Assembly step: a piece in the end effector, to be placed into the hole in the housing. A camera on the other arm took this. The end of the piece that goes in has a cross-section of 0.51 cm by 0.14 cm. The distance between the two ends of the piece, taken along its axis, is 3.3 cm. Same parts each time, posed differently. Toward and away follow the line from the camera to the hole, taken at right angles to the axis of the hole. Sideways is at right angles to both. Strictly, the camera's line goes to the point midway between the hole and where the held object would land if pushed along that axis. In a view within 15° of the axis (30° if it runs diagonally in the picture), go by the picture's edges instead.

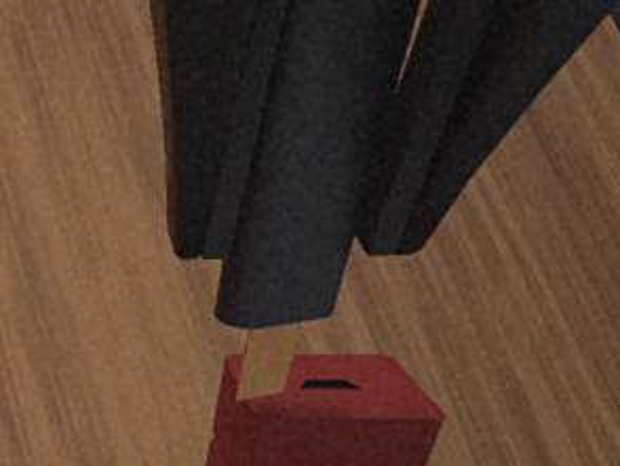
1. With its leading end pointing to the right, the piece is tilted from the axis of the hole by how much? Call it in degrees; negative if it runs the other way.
0

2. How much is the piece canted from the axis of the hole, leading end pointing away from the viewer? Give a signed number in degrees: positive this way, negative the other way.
0
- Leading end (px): (255, 393)
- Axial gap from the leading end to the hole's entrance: 1.5 mm

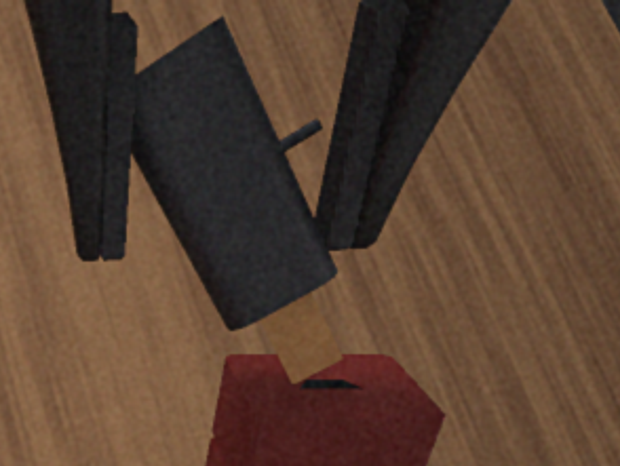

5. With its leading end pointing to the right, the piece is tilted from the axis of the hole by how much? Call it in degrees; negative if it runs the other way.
35
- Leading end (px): (315, 370)
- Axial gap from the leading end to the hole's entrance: 1.3 mm

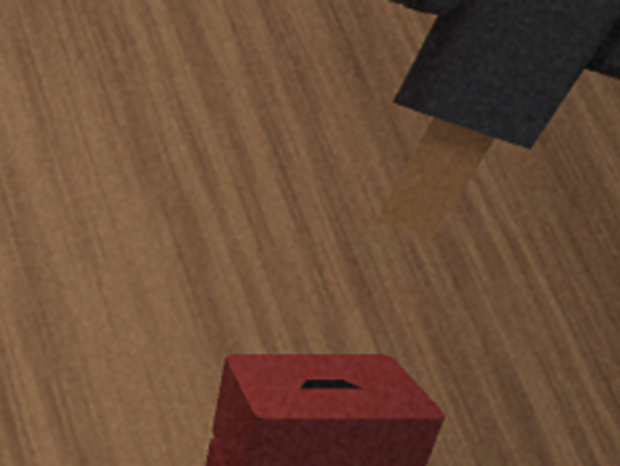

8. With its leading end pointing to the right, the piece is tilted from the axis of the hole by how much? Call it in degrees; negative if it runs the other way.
-14

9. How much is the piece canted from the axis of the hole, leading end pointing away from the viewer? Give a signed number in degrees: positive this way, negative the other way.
-8
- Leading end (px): (401, 227)
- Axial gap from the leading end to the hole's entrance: 16.9 mm

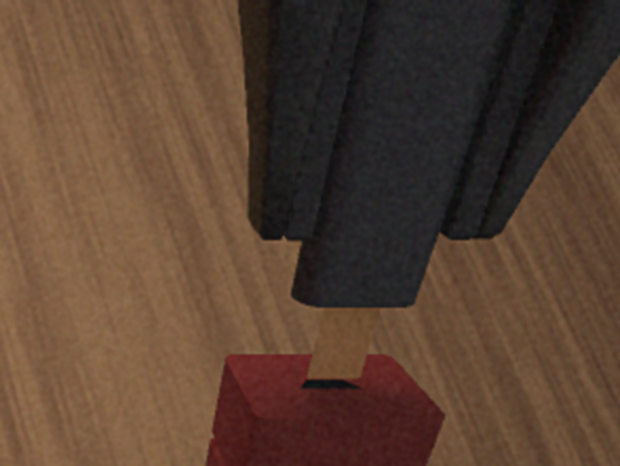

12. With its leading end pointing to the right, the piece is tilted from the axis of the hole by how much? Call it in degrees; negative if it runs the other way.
0

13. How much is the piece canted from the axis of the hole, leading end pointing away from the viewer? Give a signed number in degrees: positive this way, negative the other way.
0
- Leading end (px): (330, 375)
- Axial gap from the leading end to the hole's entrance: 1.0 mm

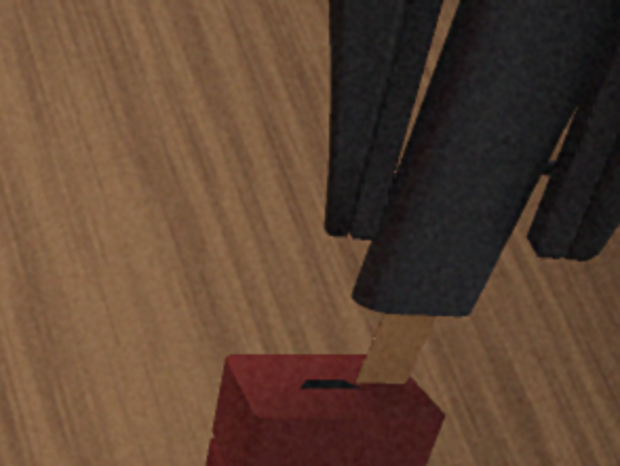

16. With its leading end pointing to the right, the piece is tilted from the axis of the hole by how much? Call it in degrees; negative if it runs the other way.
-5
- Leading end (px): (377, 379)
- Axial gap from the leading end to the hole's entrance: 0.6 mm

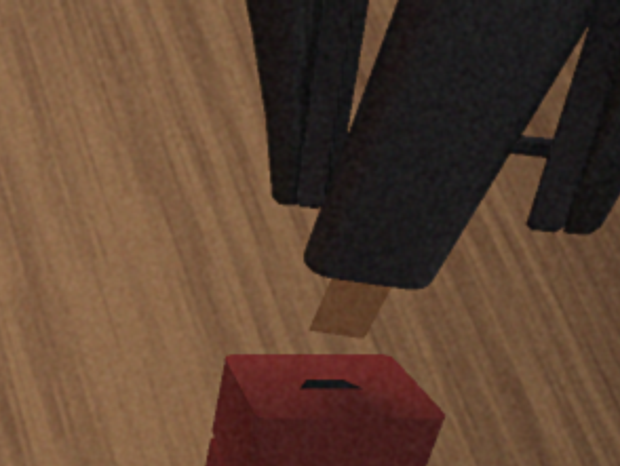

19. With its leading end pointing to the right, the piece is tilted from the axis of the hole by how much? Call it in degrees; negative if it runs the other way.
-8

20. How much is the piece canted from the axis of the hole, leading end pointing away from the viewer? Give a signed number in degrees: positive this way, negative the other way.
19
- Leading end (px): (336, 330)
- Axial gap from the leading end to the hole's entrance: 5.1 mm

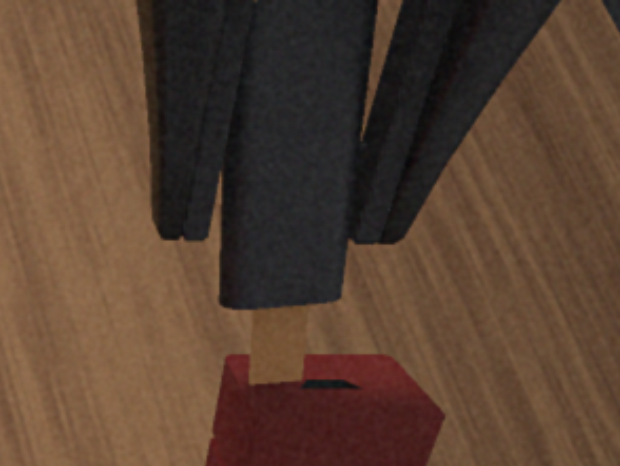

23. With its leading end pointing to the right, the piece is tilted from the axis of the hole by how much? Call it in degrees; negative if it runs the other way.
8

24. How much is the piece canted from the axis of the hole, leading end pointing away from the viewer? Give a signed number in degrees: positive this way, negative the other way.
-5
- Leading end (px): (273, 380)
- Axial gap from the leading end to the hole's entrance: 0.5 mm

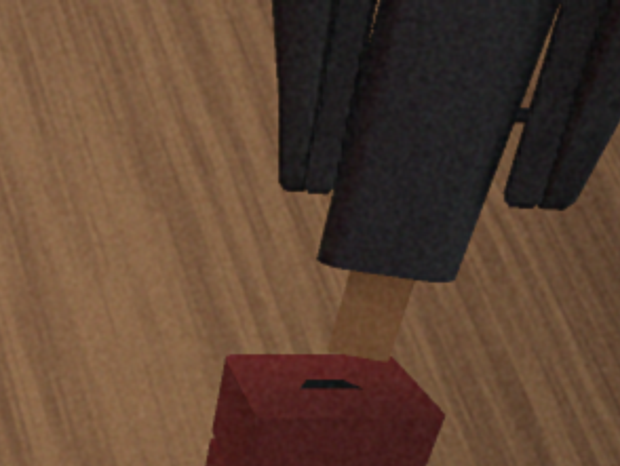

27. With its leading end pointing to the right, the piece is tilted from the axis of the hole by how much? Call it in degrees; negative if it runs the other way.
-1

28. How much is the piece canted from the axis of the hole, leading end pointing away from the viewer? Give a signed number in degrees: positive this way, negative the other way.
-3
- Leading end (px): (357, 354)
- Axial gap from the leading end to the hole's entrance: 5.1 mm
